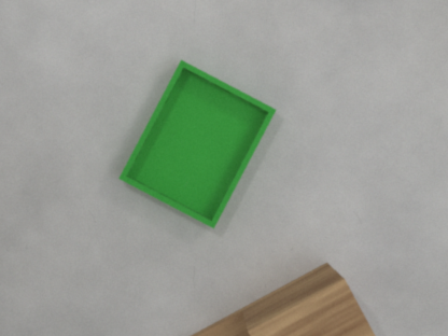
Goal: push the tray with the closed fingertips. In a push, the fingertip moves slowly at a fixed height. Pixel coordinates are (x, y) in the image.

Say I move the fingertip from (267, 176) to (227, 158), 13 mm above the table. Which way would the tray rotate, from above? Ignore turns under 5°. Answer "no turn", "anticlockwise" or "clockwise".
no turn
